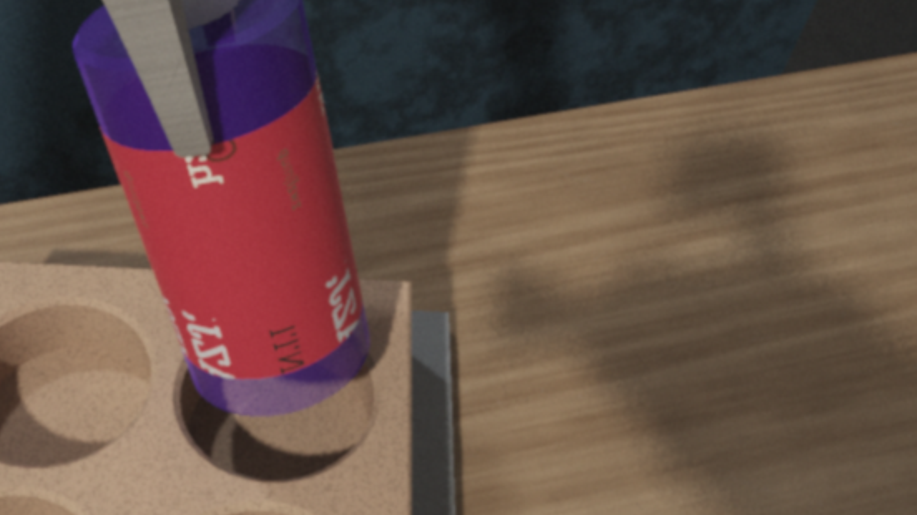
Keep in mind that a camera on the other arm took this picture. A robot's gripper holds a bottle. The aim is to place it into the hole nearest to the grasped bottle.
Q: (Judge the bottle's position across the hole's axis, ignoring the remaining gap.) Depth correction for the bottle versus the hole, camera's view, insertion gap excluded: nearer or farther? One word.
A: nearer
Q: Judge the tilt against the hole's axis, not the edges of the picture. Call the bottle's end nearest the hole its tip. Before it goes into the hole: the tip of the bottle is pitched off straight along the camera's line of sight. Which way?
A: Toward the lens
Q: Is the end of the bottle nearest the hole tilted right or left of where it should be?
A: right
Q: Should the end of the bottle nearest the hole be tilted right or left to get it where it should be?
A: left
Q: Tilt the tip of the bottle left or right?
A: Left
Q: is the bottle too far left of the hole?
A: no
